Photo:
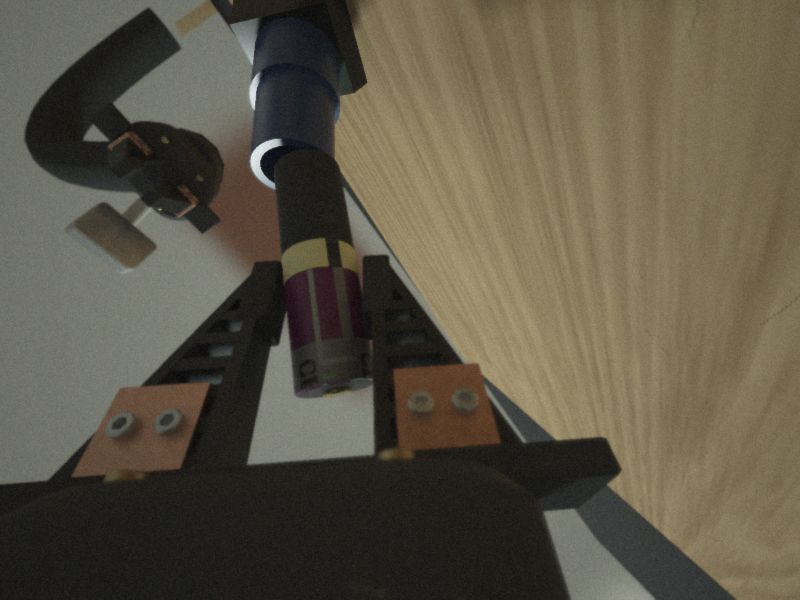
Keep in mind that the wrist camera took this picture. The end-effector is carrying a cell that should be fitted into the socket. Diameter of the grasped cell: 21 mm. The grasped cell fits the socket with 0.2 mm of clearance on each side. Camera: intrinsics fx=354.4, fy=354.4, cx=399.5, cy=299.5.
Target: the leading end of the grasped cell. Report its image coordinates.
(307, 173)
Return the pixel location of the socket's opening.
(293, 169)
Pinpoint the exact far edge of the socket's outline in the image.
(293, 189)
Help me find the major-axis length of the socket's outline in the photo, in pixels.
67 px
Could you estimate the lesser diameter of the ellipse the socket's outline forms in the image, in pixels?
43 px
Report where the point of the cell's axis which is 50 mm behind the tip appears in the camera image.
(327, 316)
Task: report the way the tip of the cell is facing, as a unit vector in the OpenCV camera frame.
[-0.20, -0.91, 0.35]
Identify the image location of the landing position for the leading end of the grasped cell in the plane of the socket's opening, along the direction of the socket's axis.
(308, 159)
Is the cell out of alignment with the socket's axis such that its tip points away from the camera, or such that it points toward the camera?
Away
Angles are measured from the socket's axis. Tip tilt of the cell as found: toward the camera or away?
As found, the tip is tilted 2° away from the camera.
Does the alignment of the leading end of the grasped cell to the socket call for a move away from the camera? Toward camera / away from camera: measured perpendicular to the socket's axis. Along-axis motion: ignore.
Yes
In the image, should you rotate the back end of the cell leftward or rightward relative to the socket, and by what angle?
Leftward, 7°
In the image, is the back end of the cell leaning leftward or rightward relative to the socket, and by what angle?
Rightward, 7°
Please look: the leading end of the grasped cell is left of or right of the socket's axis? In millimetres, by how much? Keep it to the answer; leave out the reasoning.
Right, 5 mm
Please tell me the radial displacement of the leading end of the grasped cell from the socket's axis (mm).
7 mm
